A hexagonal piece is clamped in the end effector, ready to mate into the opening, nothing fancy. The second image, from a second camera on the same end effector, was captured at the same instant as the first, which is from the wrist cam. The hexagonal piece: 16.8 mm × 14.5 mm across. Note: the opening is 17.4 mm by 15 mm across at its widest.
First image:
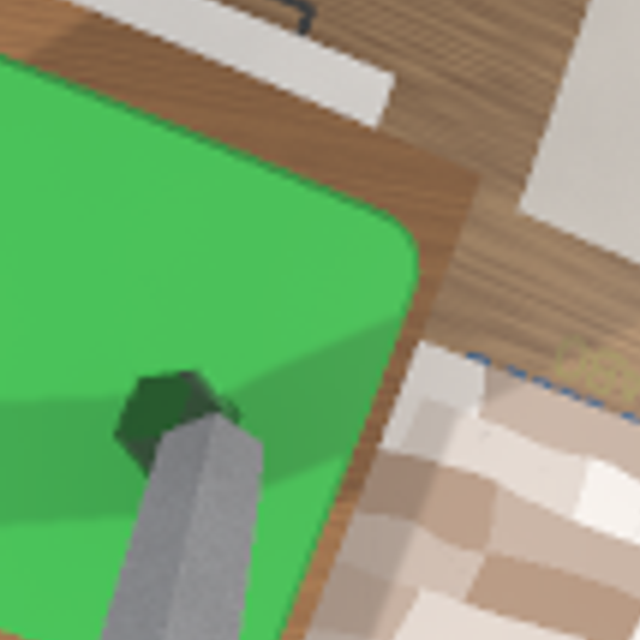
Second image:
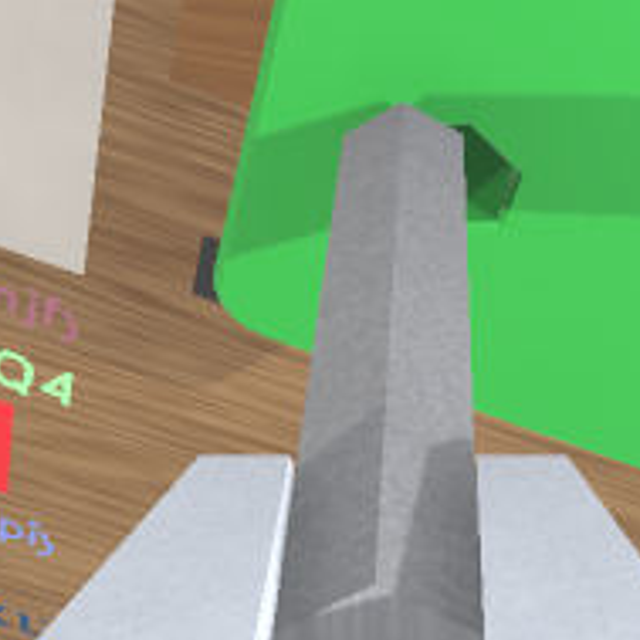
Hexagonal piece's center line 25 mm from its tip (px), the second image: (399, 249)
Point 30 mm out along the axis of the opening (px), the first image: (208, 450)
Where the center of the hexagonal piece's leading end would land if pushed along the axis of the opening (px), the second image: (412, 143)
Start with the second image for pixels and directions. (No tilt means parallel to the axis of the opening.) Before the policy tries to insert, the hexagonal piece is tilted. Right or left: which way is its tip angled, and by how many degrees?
Left, 6 degrees
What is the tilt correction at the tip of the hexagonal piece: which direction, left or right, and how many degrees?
Right, 6°
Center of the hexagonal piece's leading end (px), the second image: (403, 167)
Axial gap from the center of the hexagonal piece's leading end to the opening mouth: 5 mm
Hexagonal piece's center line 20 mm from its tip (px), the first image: (197, 531)
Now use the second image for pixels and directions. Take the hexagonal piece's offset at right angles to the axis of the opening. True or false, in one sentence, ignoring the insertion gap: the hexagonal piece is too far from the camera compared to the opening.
False, it is not too far from the camera.
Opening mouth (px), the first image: (177, 424)
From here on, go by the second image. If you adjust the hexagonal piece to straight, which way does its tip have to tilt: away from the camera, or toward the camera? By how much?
Toward the camera, 21 degrees
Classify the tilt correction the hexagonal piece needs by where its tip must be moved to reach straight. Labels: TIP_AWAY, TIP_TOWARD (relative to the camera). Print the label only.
TIP_TOWARD
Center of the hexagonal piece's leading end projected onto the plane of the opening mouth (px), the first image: (206, 461)
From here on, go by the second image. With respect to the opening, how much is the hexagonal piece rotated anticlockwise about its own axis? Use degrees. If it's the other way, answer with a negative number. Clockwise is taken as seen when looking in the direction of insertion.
17
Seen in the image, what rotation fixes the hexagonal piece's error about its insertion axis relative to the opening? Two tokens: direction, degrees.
clockwise 17
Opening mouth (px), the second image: (449, 180)
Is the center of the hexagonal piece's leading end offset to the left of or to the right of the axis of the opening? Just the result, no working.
Left
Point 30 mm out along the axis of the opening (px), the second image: (394, 346)
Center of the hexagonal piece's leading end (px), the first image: (211, 466)
